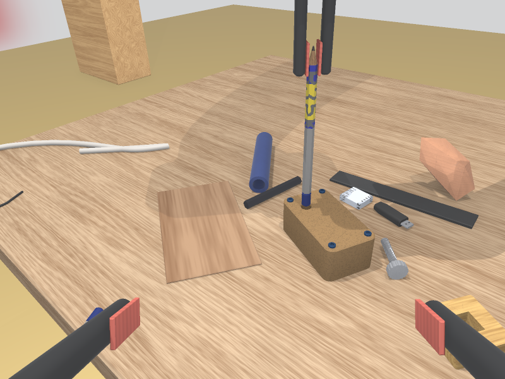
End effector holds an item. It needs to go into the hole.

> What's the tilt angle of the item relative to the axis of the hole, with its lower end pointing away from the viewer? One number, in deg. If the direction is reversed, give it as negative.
0
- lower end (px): [305, 204]
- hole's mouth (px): [306, 206]
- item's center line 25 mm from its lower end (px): [307, 177]
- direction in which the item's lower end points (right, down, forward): [0.03, 0.84, 0.54]
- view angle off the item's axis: 55°
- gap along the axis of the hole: 0.002 m
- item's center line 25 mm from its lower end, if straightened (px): [307, 177]
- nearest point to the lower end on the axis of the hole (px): [306, 204]
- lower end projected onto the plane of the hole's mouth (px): [305, 206]
